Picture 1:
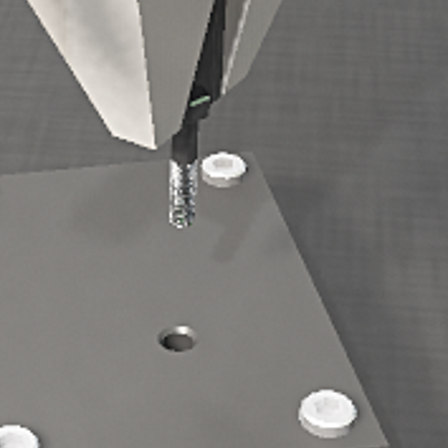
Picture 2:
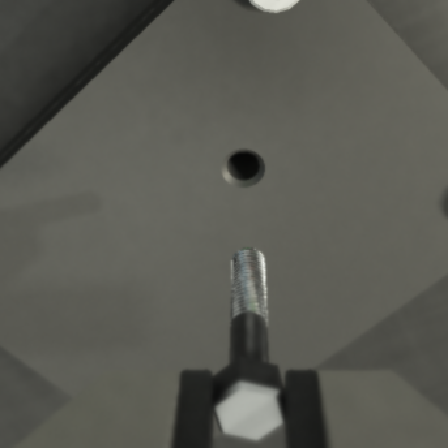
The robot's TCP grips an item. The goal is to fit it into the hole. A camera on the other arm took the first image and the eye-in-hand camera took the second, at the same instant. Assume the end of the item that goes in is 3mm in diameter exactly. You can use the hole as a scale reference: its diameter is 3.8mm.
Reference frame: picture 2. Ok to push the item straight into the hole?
Yes. It's lined up and straight, so push it straight in.
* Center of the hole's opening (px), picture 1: (178, 338)
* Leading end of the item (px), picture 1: (181, 220)
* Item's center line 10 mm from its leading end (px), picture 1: (184, 146)
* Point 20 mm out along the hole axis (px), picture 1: (182, 202)
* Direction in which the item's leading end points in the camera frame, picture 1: [0.02, 0.81, 0.58]
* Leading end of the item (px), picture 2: (248, 260)
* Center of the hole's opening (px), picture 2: (243, 168)
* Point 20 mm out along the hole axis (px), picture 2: (244, 278)
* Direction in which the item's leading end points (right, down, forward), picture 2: [0.01, -0.37, 0.93]
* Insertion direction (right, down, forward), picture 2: [0.00, -0.37, 0.93]
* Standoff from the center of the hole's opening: 18 mm
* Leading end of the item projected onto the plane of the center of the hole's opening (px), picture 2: (246, 167)
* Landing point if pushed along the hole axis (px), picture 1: (178, 340)
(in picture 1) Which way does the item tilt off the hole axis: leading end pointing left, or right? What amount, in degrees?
0.4° left
